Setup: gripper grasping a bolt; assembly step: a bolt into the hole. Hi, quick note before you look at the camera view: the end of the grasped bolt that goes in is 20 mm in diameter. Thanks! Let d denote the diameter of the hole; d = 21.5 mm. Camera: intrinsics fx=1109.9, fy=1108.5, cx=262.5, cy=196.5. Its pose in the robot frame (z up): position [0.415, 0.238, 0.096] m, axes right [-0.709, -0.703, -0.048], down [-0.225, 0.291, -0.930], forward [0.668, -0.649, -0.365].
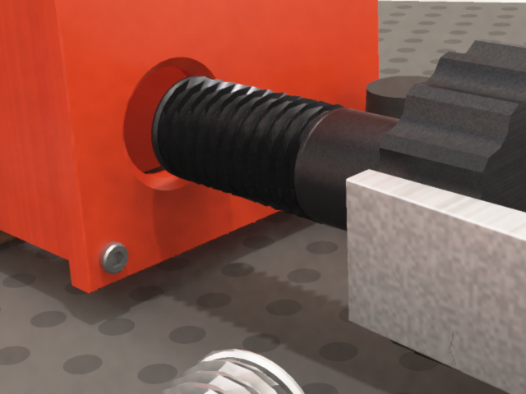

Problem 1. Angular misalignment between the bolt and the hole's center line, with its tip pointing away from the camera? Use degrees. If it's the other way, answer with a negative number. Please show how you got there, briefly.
Tip at (189, 126)
30 mm back along its center line: (308, 158)
If it were straight, that would be at (307, 159)
The difference has a component of 0.2 px away from the camera
At about 3.85 px/mm, that's 0.2 / 3.85 = 0.1 mm
Its rear end leans asin(0.1 / 30) = 0° that way
Final answer: 0
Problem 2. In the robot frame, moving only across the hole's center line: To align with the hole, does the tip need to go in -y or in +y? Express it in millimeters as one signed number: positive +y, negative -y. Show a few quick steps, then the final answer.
Move down in the image ≈ 0.3 mm, along [0.00, 0.44, -0.90]
Move away from the camera ≈ -0.5 mm, along [0.00, -0.90, -0.44]
y: 0.3 × 0.44 + -0.5 × -0.9 = 0.6 mm
Final answer: 0.6
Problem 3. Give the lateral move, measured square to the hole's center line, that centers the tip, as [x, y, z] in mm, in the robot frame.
[0.0, 0.6, -0.1]
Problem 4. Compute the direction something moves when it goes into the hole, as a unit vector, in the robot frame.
[1.00, 0.00, 0.00]
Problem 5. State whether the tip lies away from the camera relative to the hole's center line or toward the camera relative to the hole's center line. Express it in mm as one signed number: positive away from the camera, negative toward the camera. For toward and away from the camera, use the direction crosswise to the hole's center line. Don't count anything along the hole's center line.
0.5
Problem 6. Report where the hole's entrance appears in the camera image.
(175, 124)
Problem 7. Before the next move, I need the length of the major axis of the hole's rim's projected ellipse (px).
114 px
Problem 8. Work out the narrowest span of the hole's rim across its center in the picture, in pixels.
84 px
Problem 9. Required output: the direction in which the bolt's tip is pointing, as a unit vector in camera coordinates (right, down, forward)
[-0.71, -0.22, 0.67]
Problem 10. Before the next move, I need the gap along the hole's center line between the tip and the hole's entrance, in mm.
3.2 mm
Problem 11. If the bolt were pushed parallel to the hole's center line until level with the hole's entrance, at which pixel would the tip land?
(177, 123)
